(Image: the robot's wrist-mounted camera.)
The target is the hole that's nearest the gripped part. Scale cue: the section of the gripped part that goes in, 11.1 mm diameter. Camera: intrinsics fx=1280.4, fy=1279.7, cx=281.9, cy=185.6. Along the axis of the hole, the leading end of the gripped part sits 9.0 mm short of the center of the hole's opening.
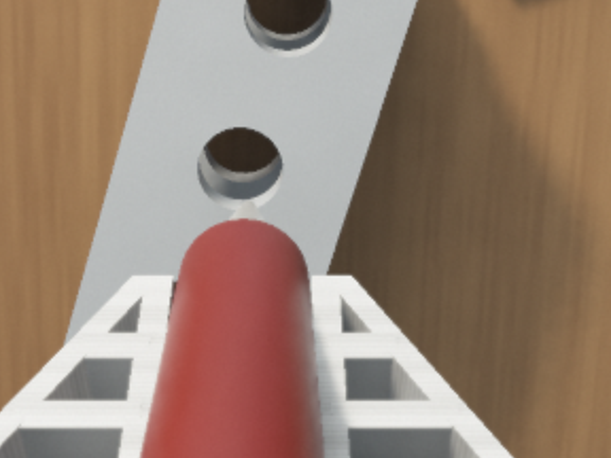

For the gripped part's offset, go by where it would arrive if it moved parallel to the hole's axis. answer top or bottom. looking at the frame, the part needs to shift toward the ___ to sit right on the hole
top
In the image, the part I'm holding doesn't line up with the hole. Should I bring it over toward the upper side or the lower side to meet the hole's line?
upper
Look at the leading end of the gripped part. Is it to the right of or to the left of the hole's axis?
right
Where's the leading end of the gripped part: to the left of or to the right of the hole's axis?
right
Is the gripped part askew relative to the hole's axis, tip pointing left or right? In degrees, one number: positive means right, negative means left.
-0.3
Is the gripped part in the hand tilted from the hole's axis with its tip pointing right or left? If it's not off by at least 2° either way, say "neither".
neither
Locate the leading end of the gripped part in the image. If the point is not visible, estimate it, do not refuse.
x=248, y=208
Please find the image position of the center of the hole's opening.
x=240, y=169
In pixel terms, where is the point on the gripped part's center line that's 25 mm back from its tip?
x=244, y=268
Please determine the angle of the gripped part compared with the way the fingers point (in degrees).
32.6
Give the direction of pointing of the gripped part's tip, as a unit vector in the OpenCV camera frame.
[-0.01, -0.26, 0.97]
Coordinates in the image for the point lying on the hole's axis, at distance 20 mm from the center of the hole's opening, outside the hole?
x=235, y=207
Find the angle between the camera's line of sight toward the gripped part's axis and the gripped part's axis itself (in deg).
16.0
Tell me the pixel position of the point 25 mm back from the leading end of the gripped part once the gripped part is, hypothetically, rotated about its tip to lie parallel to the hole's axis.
x=243, y=267
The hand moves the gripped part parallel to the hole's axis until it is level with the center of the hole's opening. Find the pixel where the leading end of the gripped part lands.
x=249, y=191
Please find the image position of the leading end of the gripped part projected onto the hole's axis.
x=238, y=185
